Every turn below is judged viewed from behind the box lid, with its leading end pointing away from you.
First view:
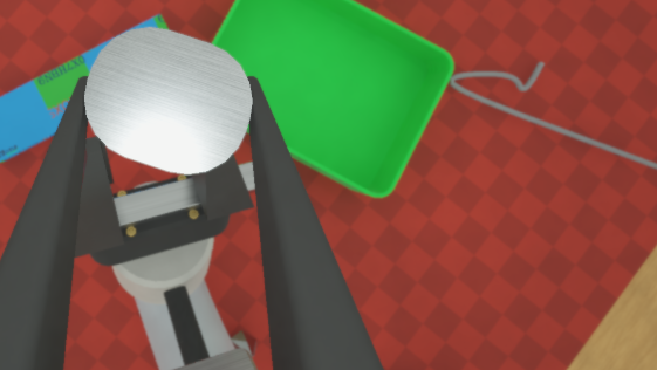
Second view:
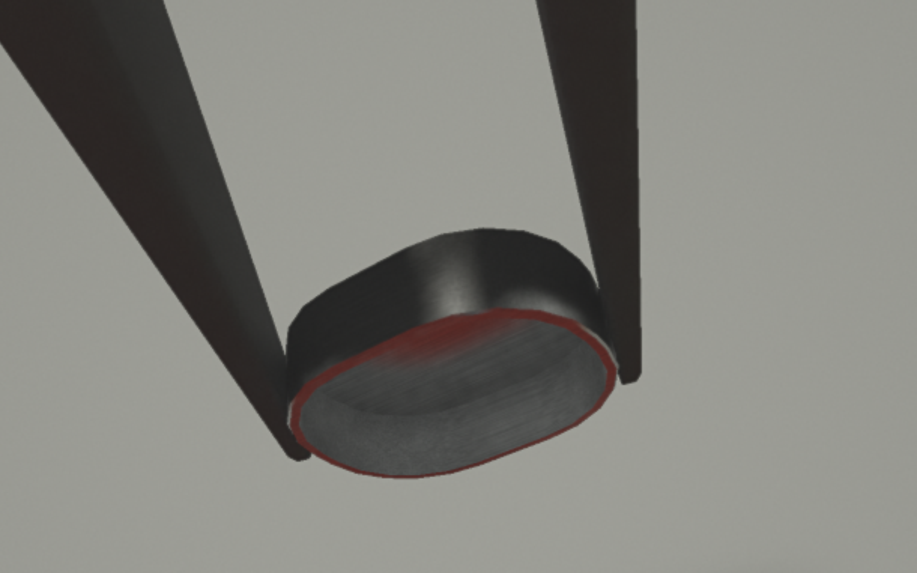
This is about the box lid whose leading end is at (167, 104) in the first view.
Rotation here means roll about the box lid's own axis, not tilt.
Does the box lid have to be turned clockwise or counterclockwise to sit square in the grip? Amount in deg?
Counterclockwise, 18°
